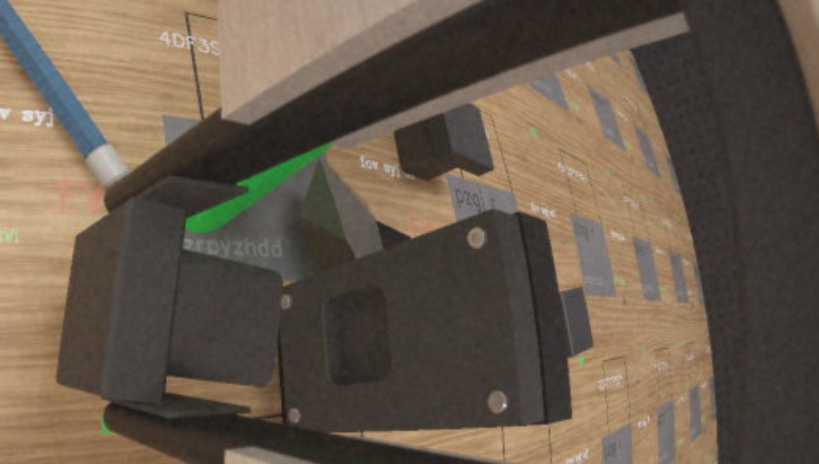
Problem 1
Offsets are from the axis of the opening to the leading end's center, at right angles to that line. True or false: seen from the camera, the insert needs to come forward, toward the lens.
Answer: False

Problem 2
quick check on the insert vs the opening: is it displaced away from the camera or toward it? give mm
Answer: toward the camera, 9.6 mm

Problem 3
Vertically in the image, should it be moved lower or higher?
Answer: Lower

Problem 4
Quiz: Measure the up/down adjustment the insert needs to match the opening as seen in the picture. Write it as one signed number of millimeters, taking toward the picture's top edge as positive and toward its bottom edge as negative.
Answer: -1.6 mm

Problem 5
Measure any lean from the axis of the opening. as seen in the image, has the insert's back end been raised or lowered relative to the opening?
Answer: it's been raised.

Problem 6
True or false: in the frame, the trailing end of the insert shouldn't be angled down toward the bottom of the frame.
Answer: False

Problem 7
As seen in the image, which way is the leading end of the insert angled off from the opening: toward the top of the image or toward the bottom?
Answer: bottom

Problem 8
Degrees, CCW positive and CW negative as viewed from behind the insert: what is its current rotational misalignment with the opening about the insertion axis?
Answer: -8°

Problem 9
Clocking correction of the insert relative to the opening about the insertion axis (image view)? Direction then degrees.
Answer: CCW 8 deg

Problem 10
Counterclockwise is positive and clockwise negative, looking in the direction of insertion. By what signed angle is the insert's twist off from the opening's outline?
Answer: -8°
